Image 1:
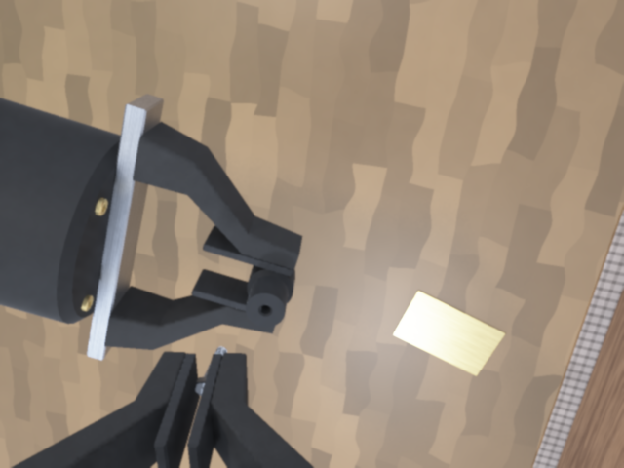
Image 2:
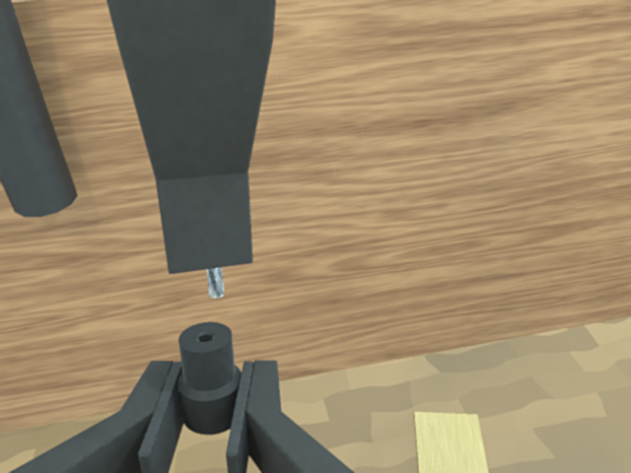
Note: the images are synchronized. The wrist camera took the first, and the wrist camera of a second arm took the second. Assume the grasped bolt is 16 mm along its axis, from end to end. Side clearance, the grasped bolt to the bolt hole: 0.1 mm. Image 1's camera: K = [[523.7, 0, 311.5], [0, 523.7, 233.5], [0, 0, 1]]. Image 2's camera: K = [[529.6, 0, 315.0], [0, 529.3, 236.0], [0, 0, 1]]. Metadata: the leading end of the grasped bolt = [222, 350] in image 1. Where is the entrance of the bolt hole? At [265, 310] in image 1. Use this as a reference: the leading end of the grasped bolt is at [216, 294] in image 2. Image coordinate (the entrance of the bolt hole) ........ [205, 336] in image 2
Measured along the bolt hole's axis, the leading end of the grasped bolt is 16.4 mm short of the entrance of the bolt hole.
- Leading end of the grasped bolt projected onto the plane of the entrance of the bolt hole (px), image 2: [223, 360]
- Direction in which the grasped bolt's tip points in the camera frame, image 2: [-0.02, 0.87, 0.49]

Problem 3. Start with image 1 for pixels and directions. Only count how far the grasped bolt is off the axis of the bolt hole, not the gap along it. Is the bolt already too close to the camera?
No

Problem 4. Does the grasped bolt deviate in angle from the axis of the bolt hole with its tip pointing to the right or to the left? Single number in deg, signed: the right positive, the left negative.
5
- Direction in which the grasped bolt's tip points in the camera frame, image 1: [0.13, -0.42, 0.90]
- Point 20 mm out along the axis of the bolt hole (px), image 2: [196, 258]
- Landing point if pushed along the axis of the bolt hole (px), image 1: [232, 316]
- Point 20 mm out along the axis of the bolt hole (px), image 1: [256, 352]

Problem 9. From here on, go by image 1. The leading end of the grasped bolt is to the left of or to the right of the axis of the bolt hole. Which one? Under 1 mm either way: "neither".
Left

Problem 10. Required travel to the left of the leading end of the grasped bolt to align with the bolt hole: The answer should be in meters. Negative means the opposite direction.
-0.0090
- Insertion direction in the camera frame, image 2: [0.01, 0.91, 0.41]
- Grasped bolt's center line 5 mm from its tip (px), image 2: [214, 273]
